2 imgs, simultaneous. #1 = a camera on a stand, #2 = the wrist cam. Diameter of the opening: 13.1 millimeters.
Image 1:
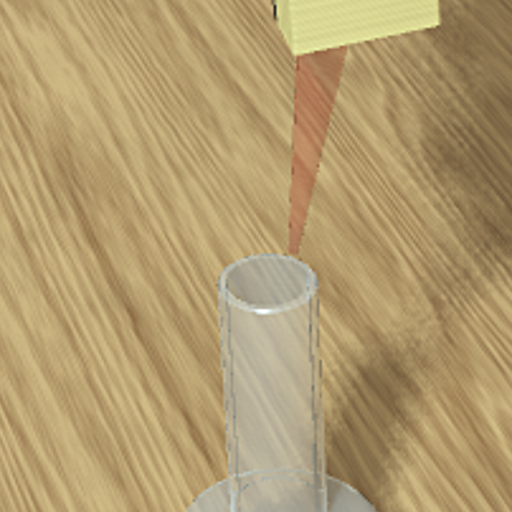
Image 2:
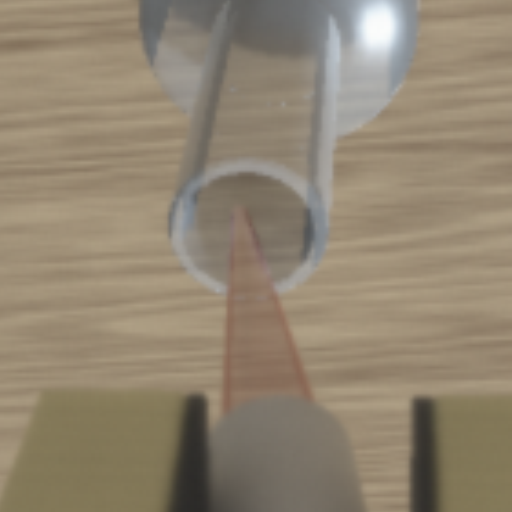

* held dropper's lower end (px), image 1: [293, 251]
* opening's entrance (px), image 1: [267, 281]
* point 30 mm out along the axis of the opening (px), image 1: [259, 117]
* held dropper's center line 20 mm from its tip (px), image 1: [307, 151]
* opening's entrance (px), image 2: [247, 231]
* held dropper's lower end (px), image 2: [239, 214]
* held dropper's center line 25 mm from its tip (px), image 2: [257, 334]
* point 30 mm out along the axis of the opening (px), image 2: [220, 414]
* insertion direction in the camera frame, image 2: [0.01, -0.38, 0.92]
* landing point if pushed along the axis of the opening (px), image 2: [243, 191]
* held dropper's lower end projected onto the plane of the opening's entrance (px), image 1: [294, 275]
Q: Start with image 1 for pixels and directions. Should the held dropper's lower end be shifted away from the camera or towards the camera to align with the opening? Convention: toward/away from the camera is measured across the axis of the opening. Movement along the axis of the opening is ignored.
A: towards
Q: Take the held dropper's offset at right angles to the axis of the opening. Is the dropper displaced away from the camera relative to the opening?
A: Yes
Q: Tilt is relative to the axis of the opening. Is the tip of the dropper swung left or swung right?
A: It's swung left.
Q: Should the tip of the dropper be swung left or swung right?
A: It should be swung right.
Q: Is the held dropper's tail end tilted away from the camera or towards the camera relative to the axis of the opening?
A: towards
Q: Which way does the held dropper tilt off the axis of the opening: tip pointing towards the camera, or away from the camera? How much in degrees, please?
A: 6.2 degrees away
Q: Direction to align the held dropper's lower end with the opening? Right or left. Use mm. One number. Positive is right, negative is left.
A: -4
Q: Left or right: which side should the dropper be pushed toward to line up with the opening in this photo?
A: left
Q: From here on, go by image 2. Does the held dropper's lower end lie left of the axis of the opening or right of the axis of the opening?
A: left
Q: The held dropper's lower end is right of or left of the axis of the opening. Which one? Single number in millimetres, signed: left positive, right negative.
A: 1
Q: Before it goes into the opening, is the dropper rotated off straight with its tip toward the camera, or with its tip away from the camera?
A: It's rotated with its tip away from the camera.
